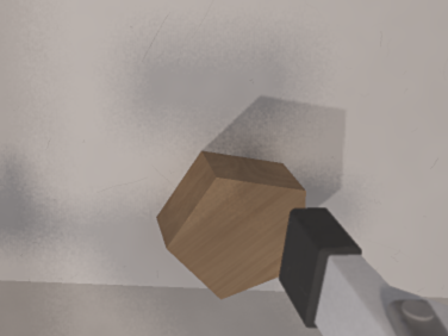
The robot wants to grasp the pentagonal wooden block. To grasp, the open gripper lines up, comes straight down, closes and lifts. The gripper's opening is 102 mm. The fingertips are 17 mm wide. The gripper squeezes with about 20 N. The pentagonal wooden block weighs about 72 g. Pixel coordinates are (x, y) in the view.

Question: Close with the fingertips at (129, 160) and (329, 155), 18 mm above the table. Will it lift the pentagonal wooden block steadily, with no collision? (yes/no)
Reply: no
